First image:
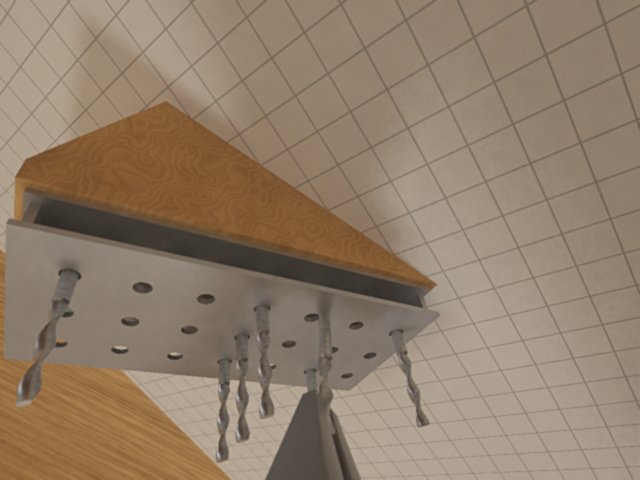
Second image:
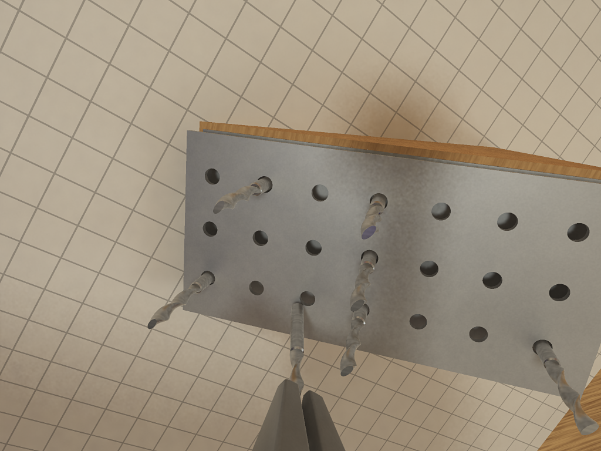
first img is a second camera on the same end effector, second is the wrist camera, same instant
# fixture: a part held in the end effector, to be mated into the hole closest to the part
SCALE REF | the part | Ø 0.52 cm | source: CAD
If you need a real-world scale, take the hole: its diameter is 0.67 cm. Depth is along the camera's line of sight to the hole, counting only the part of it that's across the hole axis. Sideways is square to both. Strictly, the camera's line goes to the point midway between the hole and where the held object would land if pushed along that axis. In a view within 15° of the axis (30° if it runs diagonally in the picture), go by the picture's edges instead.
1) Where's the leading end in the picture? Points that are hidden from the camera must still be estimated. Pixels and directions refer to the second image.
[297, 307]

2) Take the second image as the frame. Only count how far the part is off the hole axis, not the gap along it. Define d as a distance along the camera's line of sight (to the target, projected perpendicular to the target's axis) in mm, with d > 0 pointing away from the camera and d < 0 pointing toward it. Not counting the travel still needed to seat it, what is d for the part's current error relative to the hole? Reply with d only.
5

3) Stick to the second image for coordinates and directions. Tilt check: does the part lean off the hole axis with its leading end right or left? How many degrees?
left, 18.5 deg

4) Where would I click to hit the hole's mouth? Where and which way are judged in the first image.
[311, 317]

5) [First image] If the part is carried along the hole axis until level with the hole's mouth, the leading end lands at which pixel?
[324, 313]

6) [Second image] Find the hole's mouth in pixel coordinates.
[307, 298]

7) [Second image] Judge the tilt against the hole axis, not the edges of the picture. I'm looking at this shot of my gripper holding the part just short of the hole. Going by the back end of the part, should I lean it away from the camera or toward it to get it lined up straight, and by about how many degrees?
Toward the camera, 6.6°

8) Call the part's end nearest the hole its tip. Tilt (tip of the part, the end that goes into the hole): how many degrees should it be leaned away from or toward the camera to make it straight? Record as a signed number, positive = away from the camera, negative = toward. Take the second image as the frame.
6.6°

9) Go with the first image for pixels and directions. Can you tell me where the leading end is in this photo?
[324, 315]

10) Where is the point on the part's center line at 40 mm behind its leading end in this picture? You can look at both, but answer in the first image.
[325, 393]

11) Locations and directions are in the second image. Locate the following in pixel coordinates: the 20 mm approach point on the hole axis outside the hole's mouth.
[295, 321]

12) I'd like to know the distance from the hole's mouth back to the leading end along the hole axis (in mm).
1 mm

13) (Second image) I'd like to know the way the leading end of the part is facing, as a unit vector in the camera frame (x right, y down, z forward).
[0.00, -0.48, 0.88]

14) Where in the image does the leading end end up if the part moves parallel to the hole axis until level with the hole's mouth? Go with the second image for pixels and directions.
[297, 306]

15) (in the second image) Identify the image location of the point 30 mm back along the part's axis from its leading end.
[296, 362]
